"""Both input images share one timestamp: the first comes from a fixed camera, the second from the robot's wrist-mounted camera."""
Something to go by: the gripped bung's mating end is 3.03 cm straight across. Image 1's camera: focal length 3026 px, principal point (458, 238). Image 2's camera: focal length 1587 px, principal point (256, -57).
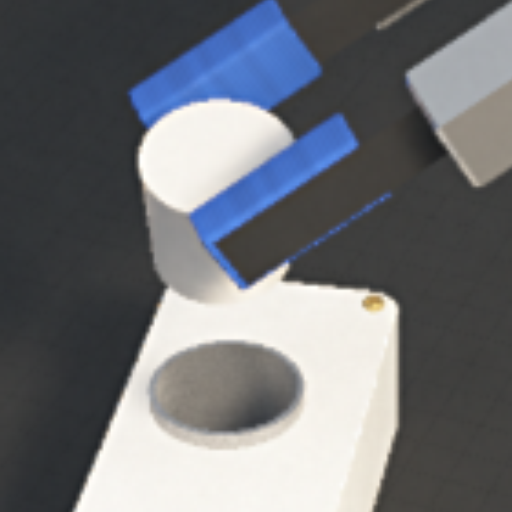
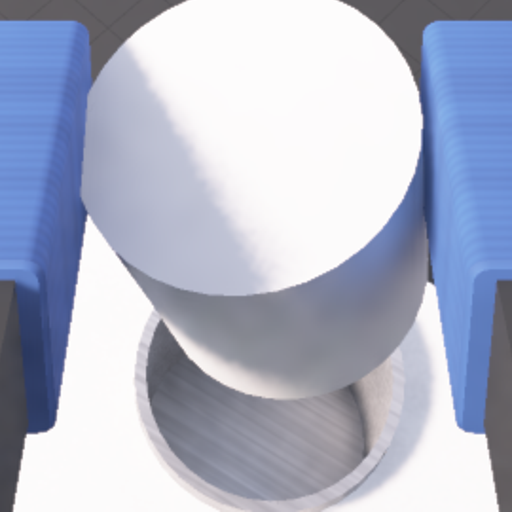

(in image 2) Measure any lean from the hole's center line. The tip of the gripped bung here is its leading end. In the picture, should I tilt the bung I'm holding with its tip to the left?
Yes
